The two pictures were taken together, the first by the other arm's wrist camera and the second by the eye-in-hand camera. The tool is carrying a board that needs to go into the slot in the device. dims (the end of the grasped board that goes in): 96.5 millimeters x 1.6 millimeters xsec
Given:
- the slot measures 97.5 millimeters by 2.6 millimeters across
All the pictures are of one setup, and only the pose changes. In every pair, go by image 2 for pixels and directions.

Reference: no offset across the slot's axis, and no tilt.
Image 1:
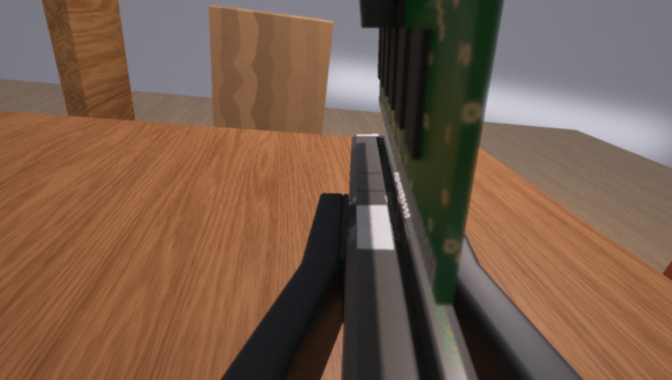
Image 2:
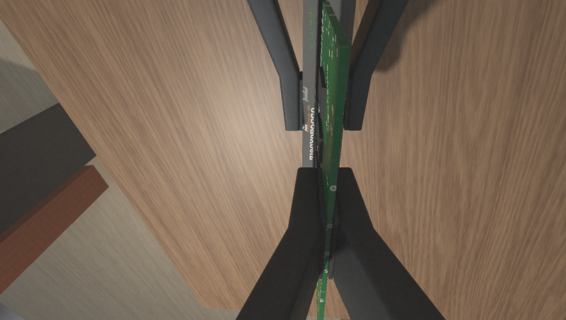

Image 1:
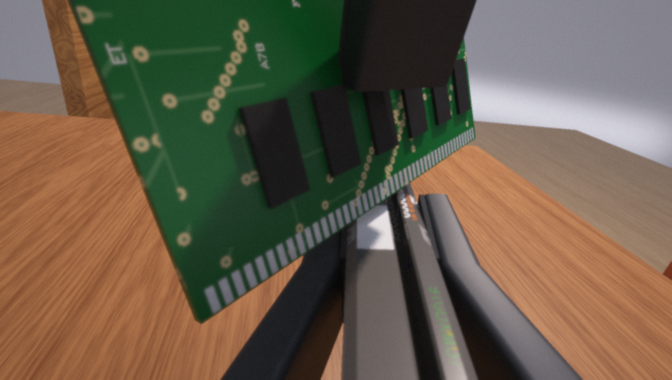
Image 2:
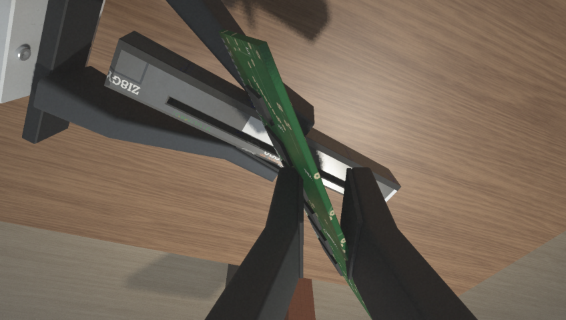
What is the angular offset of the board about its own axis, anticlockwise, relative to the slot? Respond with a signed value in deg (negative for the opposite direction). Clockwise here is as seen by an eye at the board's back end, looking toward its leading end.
-37

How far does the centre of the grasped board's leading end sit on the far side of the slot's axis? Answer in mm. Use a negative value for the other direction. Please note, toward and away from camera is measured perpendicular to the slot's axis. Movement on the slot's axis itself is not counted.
-3.0

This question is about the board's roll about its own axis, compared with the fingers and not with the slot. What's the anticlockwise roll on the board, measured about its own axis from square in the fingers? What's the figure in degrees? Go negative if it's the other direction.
21

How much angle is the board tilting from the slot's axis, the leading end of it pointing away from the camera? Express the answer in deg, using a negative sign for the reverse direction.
3
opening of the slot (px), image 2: (290, 159)
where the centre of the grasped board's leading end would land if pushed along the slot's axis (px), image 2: (281, 154)
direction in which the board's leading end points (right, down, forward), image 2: [-0.34, -0.43, 0.84]

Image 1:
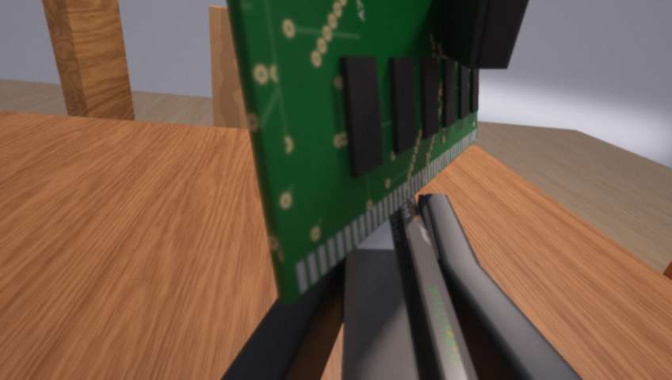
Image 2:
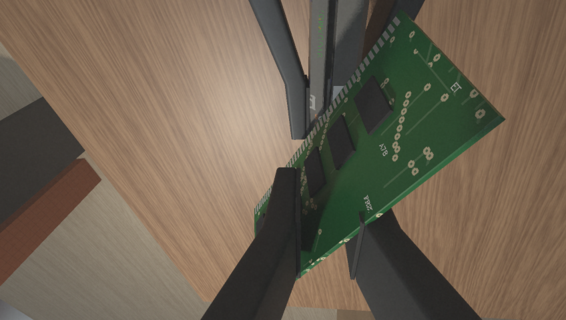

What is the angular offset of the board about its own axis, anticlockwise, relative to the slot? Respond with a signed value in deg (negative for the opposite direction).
-29

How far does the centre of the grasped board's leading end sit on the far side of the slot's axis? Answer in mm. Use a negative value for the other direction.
-6.0

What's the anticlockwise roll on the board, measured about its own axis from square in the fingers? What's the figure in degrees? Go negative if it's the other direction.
-29

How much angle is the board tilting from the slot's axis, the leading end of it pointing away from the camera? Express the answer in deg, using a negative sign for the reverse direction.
-9
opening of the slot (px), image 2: (324, 140)
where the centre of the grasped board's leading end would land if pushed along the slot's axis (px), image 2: (306, 129)
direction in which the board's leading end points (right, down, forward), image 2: [-0.08, -0.73, 0.68]

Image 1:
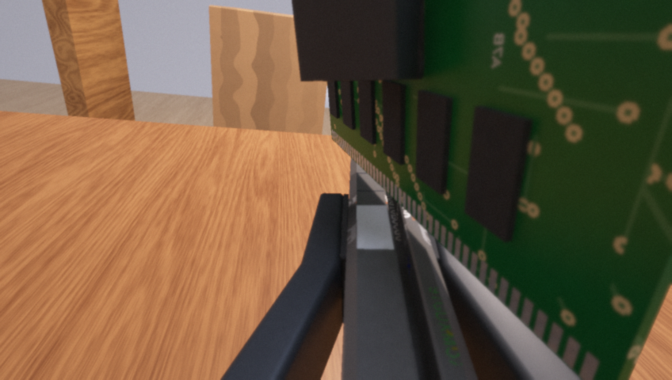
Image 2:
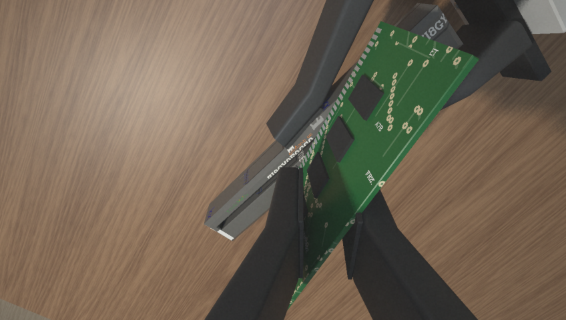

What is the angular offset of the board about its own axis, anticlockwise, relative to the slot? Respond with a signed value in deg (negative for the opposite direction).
20

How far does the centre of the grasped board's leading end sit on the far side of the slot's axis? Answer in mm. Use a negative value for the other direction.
-3.7

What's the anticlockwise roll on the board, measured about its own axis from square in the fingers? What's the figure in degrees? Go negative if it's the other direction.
-26

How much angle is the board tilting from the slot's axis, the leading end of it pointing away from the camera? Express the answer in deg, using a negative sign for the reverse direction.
-3
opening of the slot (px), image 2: (296, 159)
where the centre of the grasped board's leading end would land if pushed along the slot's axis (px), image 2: (308, 148)
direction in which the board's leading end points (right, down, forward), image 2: [-0.08, -0.54, 0.84]
